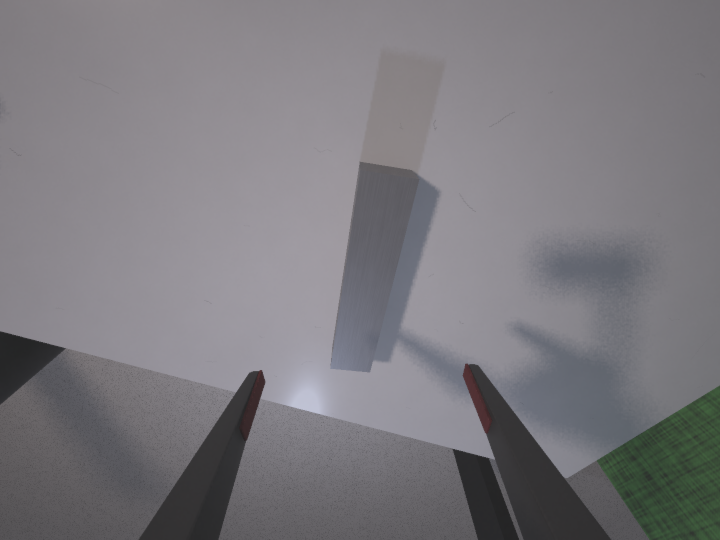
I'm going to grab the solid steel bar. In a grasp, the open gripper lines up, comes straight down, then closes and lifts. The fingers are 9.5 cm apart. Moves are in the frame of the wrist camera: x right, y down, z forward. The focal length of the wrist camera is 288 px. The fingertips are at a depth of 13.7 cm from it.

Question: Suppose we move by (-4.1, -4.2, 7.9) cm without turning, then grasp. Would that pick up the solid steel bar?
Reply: No.
